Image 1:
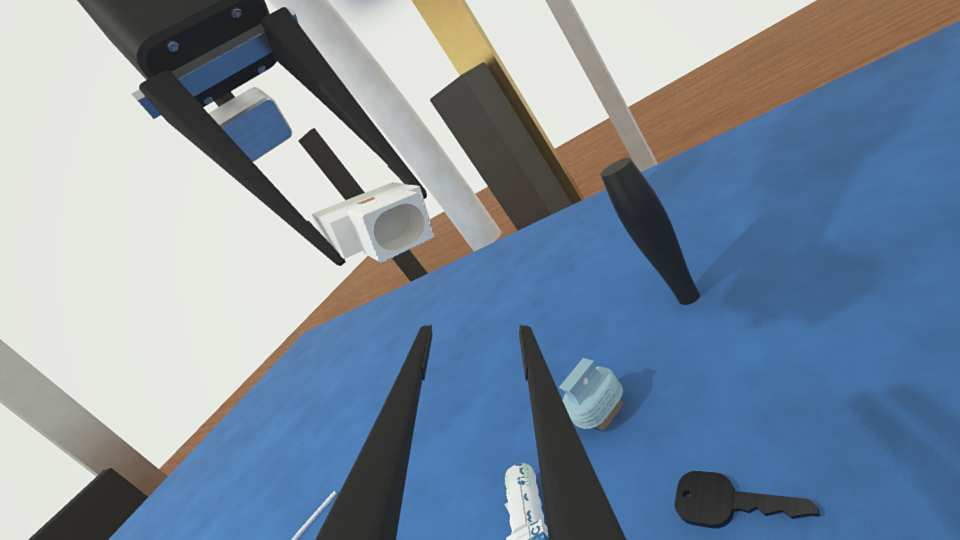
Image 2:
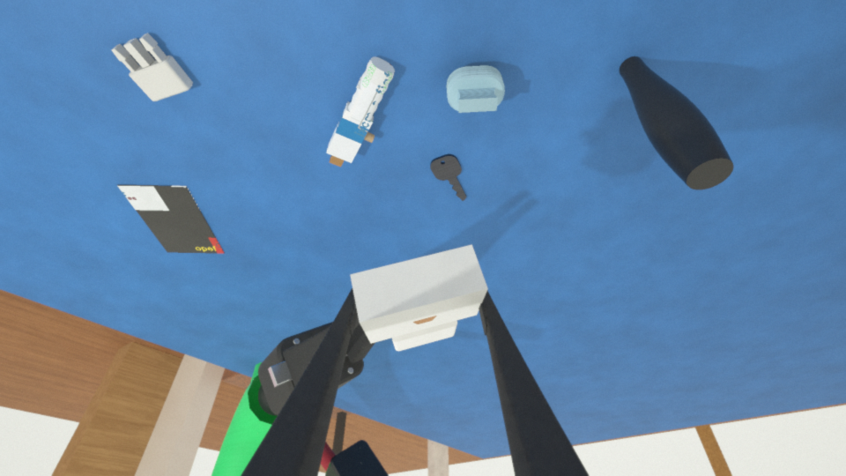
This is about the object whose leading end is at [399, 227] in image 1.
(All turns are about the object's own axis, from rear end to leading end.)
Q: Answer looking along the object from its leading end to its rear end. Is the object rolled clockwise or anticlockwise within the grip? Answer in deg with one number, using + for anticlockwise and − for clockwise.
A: -15

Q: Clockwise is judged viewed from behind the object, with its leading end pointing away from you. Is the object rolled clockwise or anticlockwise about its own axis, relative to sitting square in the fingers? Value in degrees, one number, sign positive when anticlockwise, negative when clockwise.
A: 15

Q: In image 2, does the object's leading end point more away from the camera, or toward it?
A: away

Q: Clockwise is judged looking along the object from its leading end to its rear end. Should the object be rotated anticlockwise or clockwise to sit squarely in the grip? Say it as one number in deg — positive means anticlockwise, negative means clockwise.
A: 15

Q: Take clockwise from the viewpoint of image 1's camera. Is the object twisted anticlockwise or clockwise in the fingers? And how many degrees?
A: 15 degrees clockwise
